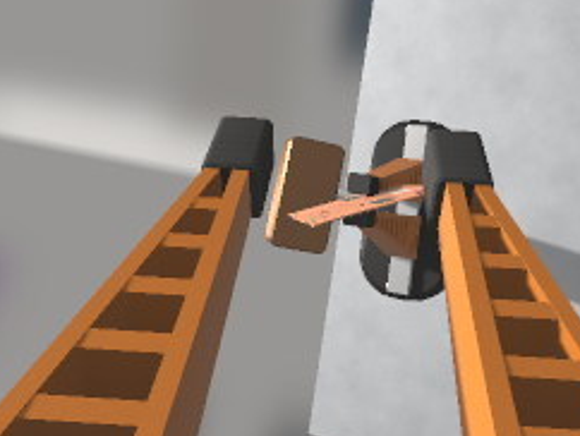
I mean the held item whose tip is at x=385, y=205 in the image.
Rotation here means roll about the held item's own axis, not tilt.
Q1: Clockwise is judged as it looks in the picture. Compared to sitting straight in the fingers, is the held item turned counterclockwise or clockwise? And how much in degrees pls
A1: 23 degrees counterclockwise
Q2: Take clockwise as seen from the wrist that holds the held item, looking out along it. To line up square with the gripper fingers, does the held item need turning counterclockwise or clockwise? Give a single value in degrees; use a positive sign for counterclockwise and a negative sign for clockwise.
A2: 23
